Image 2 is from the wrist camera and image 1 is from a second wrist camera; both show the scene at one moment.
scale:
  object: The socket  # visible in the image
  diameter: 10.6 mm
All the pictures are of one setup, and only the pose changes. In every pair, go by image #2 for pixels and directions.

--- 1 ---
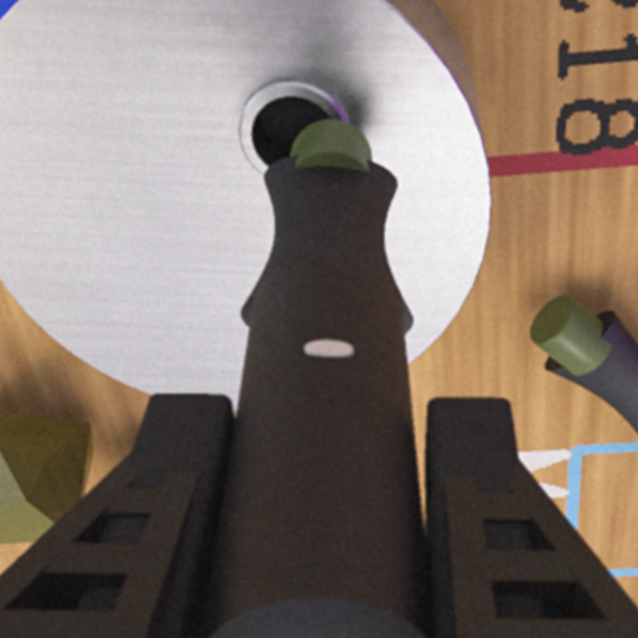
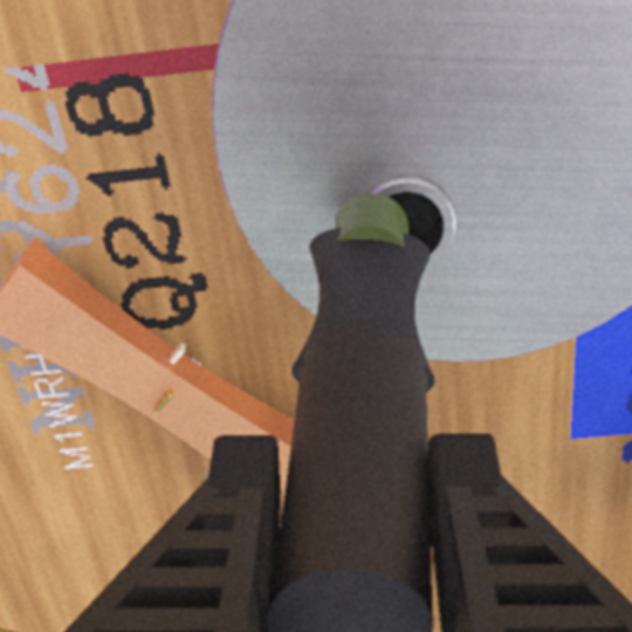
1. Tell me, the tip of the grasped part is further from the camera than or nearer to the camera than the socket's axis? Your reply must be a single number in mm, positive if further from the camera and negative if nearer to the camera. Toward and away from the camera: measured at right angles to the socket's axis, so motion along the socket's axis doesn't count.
-2

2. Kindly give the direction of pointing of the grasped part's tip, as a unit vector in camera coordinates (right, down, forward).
[0.05, -0.68, 0.73]

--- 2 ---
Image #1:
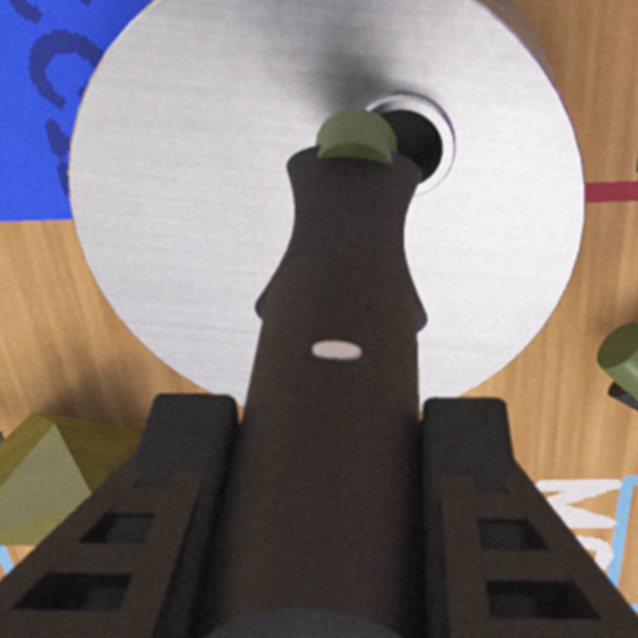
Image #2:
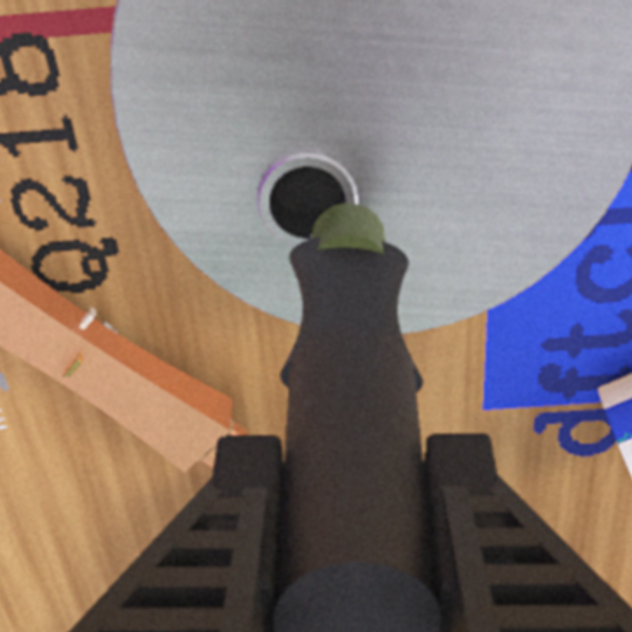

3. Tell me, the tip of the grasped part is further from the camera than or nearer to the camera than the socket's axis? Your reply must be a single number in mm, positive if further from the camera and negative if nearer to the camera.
3

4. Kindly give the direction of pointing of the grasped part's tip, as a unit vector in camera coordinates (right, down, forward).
[0.00, -0.66, 0.75]

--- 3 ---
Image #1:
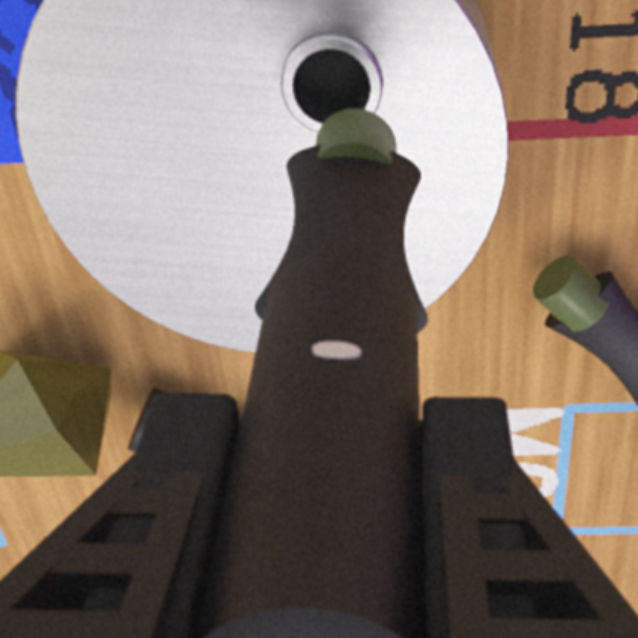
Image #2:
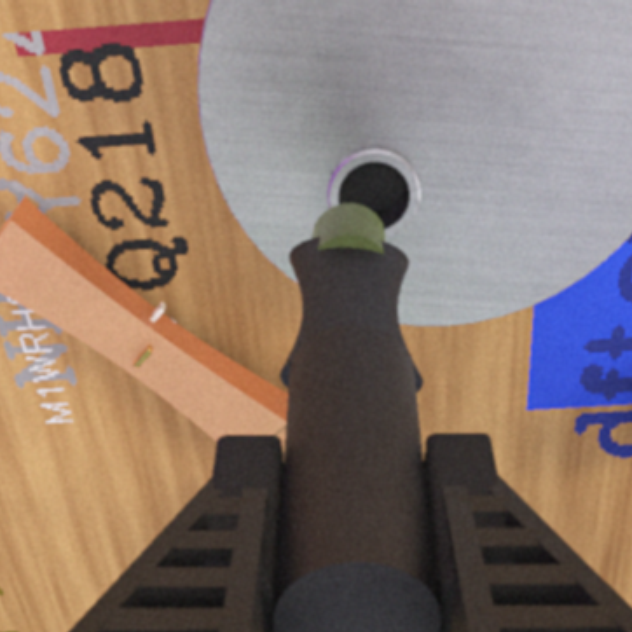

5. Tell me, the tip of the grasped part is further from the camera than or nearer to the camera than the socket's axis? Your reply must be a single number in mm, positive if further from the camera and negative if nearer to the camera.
-1

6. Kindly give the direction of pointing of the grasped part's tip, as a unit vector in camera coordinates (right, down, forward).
[0.00, -0.66, 0.75]

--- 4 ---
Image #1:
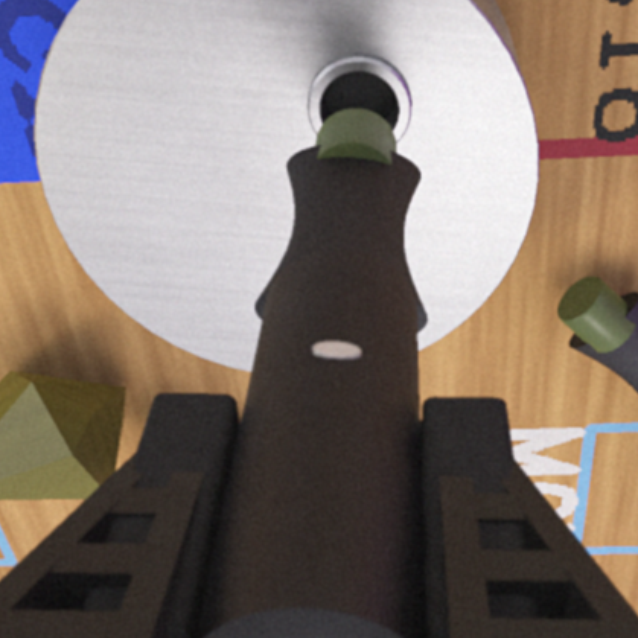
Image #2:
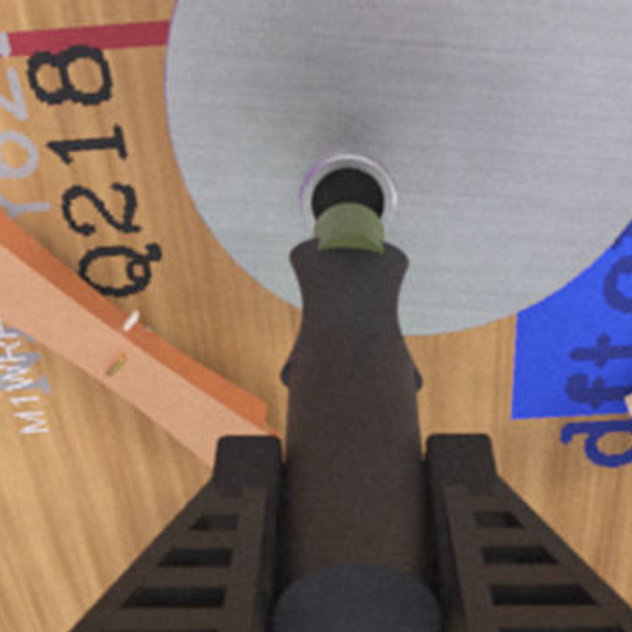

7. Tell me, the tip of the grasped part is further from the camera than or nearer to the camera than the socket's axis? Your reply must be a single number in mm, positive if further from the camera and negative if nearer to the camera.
0

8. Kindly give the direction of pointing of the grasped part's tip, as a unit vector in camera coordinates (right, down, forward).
[0.00, -0.66, 0.75]
